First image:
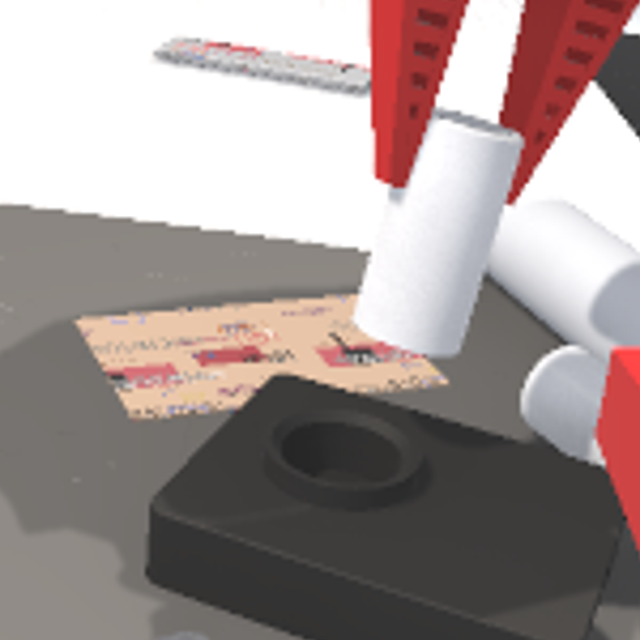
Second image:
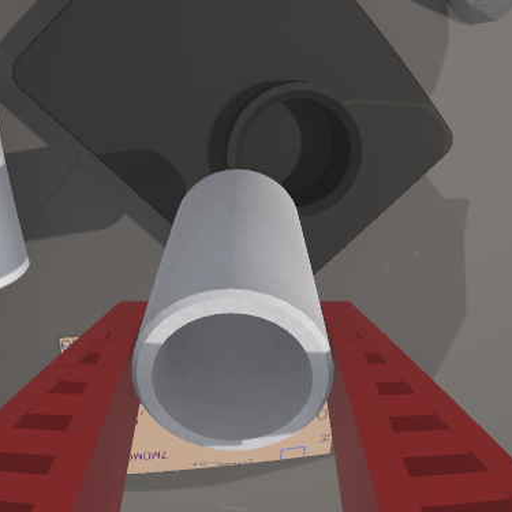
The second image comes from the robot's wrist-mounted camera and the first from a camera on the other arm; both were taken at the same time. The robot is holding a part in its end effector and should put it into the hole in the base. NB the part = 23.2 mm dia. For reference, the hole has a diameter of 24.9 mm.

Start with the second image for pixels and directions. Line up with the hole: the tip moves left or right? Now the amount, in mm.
17 mm right
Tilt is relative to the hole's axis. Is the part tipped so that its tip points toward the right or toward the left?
Its tip points toward the right.
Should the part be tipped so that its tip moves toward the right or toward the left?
Its tip should move toward the left.
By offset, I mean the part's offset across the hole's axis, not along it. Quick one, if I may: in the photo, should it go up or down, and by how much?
Up, 10 mm
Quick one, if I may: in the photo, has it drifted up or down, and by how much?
Down, 10 mm
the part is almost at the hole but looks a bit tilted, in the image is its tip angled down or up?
its tip is angled up.
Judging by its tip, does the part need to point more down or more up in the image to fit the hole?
down
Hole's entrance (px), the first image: (342, 445)
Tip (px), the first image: (406, 333)
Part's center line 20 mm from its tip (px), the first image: (433, 242)
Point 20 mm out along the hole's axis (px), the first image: (356, 357)
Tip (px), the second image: (237, 229)
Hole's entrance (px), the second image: (300, 155)
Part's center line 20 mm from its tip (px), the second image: (235, 278)
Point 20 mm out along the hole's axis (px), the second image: (331, 176)
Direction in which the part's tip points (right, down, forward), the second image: [0.00, -0.53, 0.85]
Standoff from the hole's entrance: 18 mm
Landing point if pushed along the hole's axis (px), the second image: (222, 202)
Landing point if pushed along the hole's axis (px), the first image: (393, 410)
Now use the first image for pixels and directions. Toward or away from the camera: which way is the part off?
Away from the camera
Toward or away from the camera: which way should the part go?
Toward the camera
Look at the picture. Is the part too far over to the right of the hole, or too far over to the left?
right
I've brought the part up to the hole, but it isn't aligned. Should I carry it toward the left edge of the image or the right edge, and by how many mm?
The left edge, 9 mm
